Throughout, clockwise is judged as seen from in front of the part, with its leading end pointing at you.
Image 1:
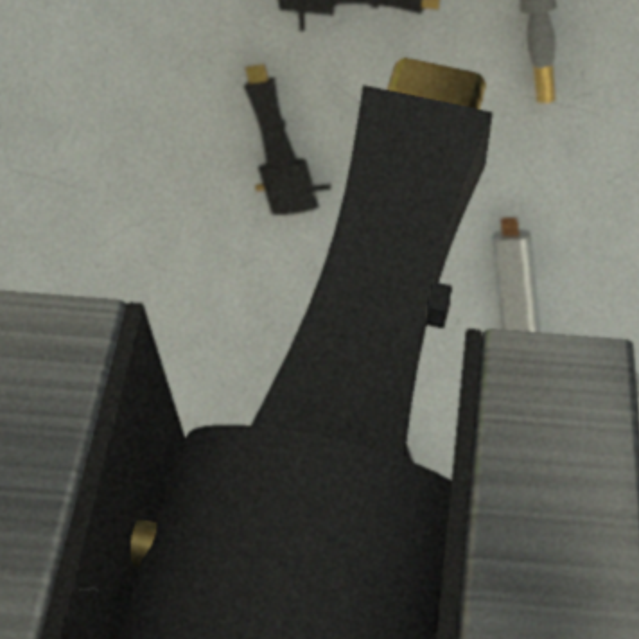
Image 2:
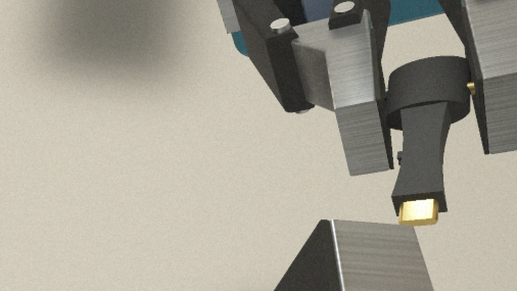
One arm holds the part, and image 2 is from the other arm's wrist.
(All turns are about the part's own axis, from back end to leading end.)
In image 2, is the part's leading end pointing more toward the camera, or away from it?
toward
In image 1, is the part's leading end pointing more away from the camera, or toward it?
away
